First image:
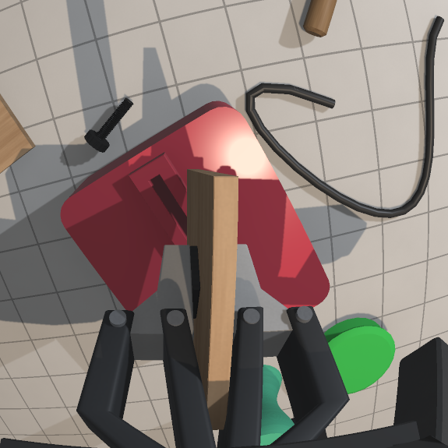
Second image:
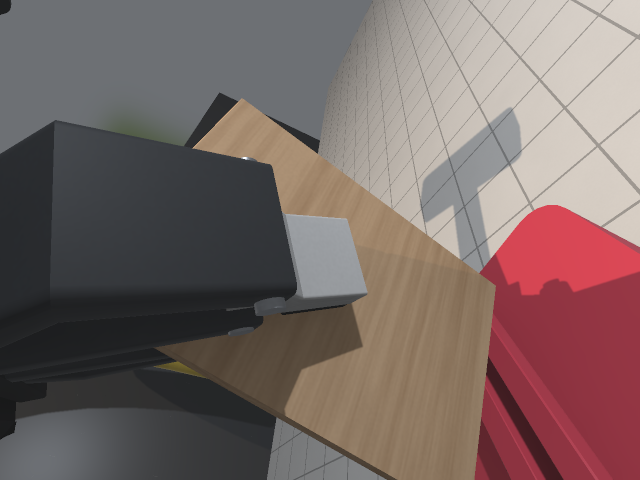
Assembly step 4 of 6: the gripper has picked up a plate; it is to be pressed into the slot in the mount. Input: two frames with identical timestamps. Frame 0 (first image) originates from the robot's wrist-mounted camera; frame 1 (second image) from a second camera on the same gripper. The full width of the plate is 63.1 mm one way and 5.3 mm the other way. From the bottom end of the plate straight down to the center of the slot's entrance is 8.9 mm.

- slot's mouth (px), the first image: [190, 233]
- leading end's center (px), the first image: [192, 239]
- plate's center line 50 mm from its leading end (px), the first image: [203, 268]
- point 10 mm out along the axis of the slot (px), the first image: [190, 242]
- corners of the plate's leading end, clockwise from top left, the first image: [187, 169], [199, 169], [197, 305], [186, 305]
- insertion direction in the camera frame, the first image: [0.08, -0.33, 0.94]
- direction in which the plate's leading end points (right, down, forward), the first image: [0.02, -0.12, 0.99]
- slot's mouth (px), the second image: [500, 394]
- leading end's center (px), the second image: [477, 382]
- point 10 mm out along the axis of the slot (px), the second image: [471, 385]
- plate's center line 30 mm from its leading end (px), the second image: [391, 324]
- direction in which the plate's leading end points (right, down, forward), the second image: [0.81, 0.56, 0.18]
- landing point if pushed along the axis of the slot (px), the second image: [503, 390]
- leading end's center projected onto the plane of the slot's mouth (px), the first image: [192, 231]
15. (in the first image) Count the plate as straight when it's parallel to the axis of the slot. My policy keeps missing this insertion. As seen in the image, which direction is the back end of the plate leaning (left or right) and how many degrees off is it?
Right, 4 degrees
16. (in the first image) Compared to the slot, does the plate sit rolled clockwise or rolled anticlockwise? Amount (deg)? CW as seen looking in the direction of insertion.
clockwise, 32°
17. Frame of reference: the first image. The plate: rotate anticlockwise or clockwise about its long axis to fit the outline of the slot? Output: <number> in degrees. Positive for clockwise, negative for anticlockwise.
-32
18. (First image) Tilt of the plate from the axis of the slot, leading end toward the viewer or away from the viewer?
away
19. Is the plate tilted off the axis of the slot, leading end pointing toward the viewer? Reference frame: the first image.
no
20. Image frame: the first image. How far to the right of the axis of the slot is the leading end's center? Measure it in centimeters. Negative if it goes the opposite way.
0.12
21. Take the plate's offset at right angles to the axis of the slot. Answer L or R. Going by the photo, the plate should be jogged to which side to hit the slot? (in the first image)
L
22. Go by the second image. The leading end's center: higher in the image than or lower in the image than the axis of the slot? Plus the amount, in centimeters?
higher, 0.12 cm
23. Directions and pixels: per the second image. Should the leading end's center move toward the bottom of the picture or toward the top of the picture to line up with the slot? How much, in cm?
down, 0.12 cm
